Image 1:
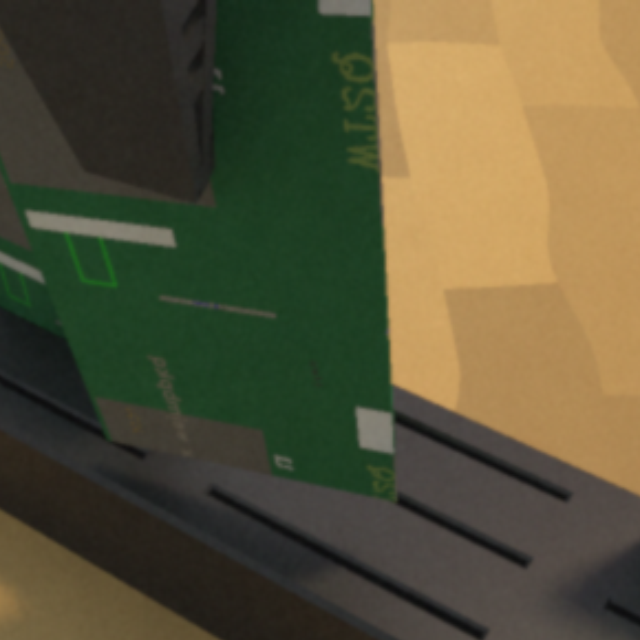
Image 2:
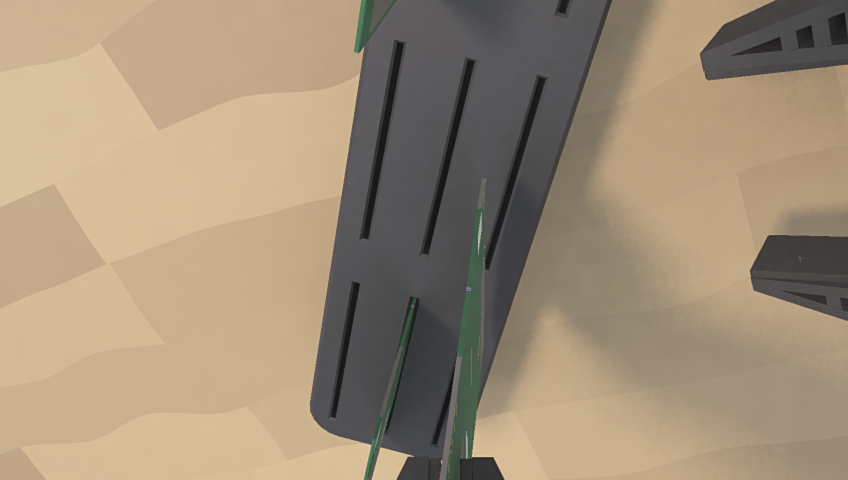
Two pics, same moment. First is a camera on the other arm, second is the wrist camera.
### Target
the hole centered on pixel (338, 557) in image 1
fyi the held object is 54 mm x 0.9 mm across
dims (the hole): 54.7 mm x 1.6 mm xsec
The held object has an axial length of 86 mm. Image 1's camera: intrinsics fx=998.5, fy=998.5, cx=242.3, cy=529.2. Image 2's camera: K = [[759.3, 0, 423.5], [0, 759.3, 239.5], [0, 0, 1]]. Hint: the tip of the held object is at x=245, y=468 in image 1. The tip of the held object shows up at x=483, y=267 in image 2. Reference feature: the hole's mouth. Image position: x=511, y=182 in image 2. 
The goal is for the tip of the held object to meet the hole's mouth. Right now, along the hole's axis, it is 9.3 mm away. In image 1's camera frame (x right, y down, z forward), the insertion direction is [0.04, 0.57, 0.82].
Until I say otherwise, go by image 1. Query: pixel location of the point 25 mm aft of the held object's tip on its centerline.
x=220, y=364
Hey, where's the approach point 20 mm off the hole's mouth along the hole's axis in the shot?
x=344, y=487
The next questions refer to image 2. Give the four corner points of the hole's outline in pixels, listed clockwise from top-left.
x=538, y=80, x=545, y=82, x=489, y=269, x=483, y=268
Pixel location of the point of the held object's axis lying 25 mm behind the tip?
x=474, y=340
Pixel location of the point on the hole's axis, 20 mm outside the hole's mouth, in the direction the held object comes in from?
x=506, y=224
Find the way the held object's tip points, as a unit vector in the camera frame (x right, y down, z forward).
[0.14, -0.63, 0.77]
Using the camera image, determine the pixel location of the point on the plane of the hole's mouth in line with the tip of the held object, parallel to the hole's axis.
x=486, y=247
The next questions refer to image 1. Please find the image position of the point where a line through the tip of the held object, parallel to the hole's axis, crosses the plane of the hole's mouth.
x=247, y=500
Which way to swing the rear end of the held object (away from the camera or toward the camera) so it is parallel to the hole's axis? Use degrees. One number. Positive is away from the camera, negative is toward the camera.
-1
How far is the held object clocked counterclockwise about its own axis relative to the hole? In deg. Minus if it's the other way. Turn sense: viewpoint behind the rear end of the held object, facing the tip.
12
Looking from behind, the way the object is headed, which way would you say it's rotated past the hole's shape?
Counterclockwise.
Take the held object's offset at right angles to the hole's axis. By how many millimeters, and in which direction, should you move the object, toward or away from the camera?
12.0 mm toward the camera
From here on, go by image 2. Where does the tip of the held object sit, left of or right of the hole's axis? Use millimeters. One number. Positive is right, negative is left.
-3.8
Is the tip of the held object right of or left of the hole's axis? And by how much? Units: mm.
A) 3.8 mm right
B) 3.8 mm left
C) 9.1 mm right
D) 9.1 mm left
B
